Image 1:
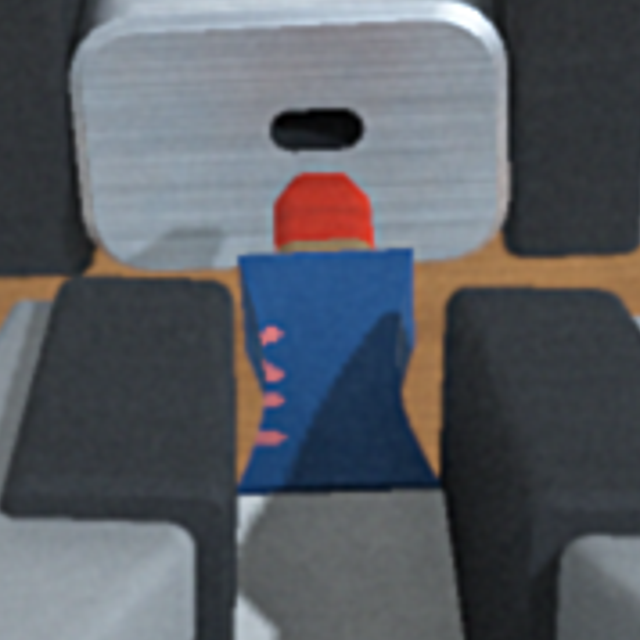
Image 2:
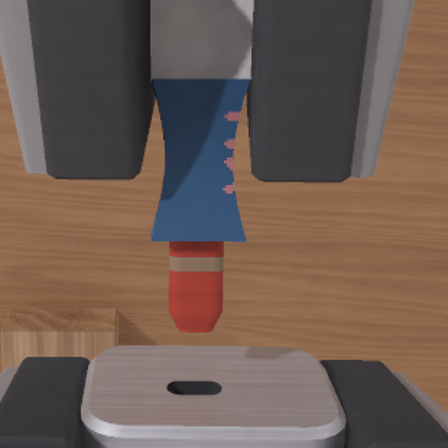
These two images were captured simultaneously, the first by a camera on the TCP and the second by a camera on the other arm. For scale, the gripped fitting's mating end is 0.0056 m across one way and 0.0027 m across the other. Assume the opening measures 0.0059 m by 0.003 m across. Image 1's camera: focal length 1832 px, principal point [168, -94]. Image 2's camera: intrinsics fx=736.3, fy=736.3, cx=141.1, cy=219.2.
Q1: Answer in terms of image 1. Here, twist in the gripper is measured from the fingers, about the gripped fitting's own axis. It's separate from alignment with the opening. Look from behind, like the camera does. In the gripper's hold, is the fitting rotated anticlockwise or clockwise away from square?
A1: It's rotated anticlockwise by 4.8 degrees.
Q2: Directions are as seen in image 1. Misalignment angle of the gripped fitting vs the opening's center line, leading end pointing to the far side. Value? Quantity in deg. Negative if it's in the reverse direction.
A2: -10.9
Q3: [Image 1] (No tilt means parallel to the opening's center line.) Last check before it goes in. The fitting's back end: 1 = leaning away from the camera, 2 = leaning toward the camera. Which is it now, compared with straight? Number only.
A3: 1
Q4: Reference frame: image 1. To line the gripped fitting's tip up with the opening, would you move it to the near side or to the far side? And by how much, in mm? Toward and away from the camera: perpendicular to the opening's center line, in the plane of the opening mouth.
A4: far side, 0.1 mm
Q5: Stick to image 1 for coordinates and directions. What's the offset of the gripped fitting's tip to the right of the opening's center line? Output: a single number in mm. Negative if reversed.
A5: 0.1
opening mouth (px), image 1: [316, 129]
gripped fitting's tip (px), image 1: [320, 183]
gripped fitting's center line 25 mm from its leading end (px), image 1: [340, 535]
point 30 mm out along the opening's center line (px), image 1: [333, 434]
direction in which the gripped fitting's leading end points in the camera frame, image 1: [0.03, -0.53, 0.85]
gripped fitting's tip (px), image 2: [195, 329]
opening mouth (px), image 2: [194, 387]
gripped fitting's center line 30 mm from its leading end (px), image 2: [199, 30]
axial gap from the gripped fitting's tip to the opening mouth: 6.7 mm
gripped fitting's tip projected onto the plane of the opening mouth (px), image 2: [193, 388]
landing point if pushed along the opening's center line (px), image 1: [317, 129]
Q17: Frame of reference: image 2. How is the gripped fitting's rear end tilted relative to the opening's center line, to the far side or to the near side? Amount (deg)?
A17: far side, 10.8°
